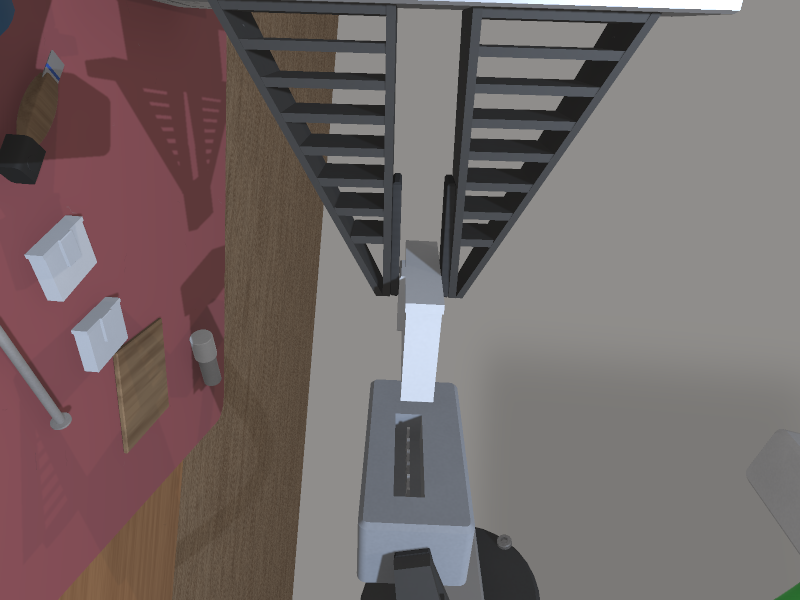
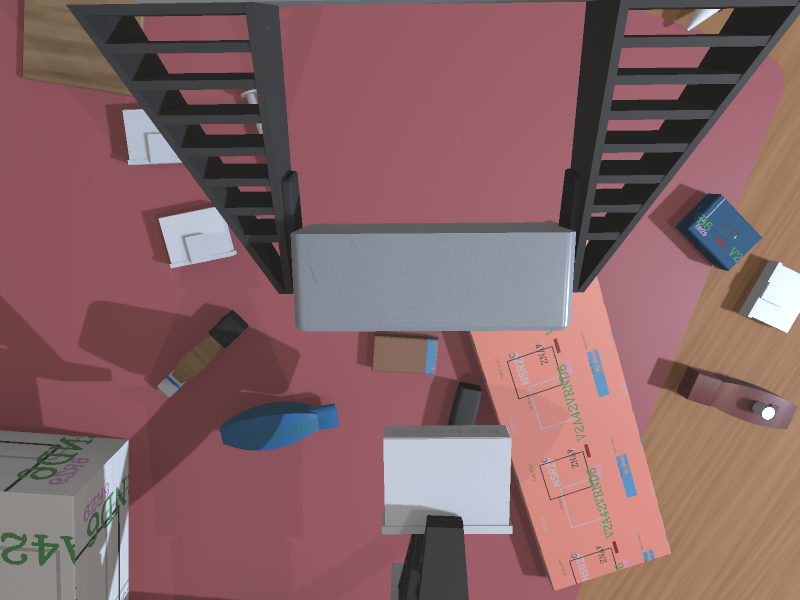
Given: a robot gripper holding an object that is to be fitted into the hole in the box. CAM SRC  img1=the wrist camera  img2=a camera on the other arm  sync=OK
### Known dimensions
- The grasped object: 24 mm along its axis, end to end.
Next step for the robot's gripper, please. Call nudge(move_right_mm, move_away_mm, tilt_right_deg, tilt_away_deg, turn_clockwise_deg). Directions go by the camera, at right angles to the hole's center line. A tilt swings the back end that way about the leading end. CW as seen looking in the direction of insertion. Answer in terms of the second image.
nudge(0.0, 0.0, 0, 0, 0)
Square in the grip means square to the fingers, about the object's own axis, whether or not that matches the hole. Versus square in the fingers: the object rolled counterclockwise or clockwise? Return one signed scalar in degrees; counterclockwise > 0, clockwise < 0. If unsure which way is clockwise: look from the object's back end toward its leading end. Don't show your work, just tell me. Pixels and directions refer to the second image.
0.0
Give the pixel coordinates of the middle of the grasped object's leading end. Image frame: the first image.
(415, 362)
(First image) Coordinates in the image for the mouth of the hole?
(408, 451)
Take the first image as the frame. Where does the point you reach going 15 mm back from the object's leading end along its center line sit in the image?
(420, 305)
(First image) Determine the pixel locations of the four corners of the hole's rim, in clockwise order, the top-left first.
(395, 413), (421, 414), (424, 497), (393, 496)
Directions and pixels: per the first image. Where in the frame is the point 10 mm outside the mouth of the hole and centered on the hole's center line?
(411, 420)
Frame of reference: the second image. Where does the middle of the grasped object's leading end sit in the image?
(446, 431)
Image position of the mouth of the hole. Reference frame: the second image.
(447, 314)
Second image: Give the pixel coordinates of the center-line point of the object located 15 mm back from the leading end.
(446, 491)
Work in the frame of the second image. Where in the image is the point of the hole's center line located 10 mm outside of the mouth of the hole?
(447, 358)
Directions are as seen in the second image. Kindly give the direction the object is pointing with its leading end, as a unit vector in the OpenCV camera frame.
[-0.01, -0.98, -0.21]
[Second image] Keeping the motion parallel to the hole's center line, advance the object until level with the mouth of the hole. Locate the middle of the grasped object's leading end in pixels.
(447, 314)
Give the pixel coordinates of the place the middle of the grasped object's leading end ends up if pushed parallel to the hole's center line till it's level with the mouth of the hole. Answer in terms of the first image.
(408, 451)
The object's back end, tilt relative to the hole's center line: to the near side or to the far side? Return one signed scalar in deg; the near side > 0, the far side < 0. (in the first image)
0.4
